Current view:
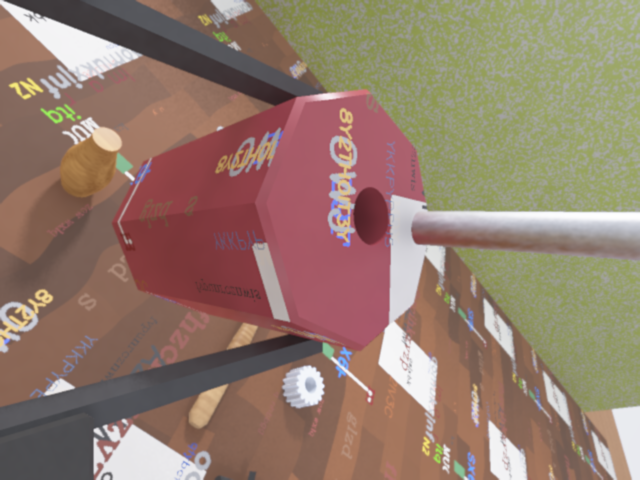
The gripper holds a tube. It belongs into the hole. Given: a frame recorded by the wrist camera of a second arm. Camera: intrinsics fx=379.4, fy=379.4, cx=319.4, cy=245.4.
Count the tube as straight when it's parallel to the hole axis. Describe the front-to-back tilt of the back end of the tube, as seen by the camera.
Leaning away from the camera

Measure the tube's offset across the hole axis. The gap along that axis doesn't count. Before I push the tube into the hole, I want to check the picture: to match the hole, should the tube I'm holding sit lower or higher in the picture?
higher

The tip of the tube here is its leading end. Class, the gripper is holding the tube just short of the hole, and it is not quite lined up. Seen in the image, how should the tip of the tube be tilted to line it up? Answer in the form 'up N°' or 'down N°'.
down 4°

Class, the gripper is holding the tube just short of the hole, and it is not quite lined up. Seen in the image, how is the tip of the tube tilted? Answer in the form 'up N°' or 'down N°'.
up 4°

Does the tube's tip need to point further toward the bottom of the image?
Yes

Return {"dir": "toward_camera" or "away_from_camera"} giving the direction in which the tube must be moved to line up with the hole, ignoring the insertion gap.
{"dir": "toward_camera"}

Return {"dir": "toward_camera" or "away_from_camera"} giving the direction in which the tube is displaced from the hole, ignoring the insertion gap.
{"dir": "away_from_camera"}
